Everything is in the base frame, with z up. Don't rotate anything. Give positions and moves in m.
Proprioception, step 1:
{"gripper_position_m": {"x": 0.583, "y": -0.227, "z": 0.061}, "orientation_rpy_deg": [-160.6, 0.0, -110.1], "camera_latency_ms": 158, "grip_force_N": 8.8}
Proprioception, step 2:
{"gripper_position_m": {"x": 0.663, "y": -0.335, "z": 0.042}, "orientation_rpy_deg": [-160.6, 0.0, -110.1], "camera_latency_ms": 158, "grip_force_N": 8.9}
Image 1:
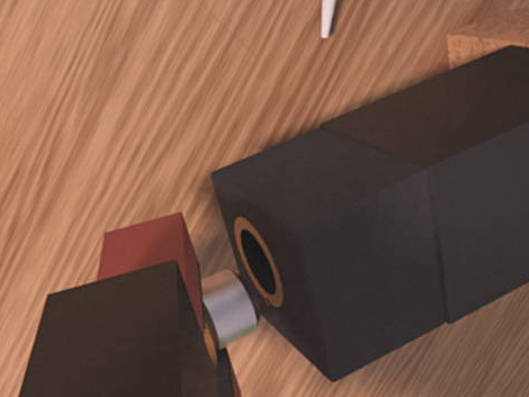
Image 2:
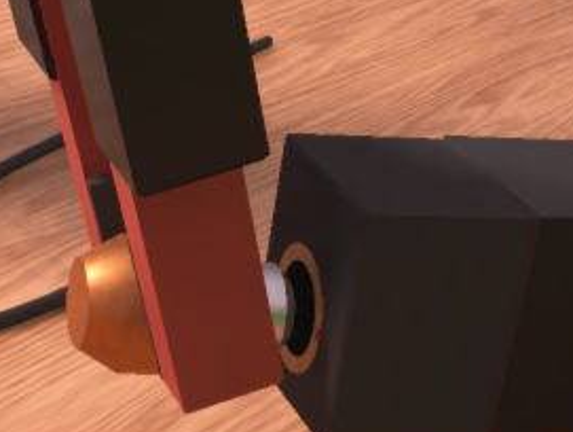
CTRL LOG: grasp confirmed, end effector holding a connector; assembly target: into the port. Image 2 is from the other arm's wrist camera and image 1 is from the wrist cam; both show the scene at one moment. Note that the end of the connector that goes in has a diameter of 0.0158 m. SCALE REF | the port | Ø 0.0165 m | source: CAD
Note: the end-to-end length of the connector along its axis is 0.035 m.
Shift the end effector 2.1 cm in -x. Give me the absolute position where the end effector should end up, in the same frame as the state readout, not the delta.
{"x": 0.642, "y": -0.335, "z": 0.042}

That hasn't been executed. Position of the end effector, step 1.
{"x": 0.583, "y": -0.227, "z": 0.061}
